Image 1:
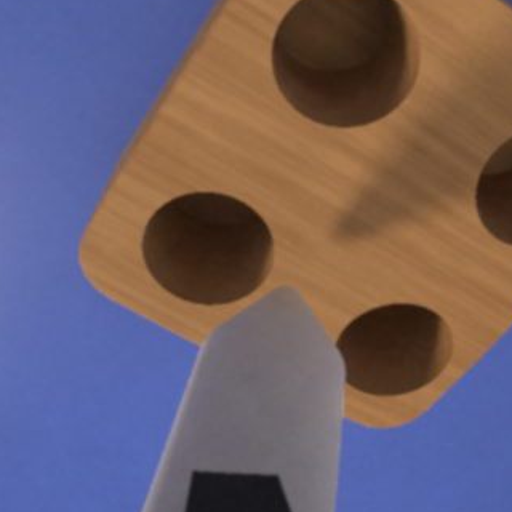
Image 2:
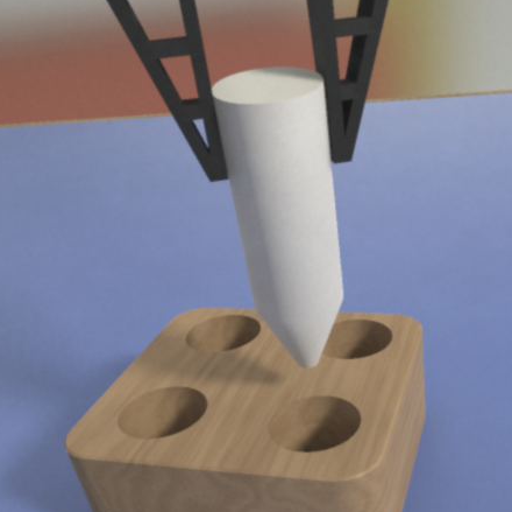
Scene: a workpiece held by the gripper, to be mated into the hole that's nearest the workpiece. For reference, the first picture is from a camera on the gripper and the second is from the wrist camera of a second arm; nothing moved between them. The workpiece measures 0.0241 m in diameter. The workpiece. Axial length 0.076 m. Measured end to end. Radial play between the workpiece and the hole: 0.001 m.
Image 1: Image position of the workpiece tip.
(285, 299)
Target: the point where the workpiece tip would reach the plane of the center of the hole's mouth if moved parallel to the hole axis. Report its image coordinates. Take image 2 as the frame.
(312, 391)
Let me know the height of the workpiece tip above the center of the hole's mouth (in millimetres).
10.3 mm
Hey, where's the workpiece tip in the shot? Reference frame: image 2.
(307, 361)
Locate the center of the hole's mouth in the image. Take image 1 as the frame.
(207, 251)
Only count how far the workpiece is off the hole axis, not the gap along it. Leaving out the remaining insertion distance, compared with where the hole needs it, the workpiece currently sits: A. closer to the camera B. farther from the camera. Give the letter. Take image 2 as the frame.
B
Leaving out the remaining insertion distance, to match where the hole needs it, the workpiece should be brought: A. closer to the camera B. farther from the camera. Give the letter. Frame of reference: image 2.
A
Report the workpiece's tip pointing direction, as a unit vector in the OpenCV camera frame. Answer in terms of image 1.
[0.19, -0.39, 0.90]
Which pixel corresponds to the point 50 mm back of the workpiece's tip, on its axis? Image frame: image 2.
(283, 197)
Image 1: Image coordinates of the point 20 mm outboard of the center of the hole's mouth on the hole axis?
(197, 311)
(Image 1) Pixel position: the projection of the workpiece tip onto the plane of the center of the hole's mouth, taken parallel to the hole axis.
(285, 269)
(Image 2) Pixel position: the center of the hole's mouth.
(314, 422)
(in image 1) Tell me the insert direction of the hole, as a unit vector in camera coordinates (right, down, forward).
[0.07, -0.41, 0.91]
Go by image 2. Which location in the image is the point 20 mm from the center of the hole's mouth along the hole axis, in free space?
(305, 361)
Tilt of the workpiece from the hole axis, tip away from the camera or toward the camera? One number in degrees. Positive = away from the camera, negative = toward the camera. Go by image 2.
7
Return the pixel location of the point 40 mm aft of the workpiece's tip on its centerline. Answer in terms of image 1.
(253, 455)
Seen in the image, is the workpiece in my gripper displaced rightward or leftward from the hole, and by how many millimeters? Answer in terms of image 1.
Rightward, 15.5 mm
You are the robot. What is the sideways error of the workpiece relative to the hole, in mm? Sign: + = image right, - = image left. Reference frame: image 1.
+15.5 mm
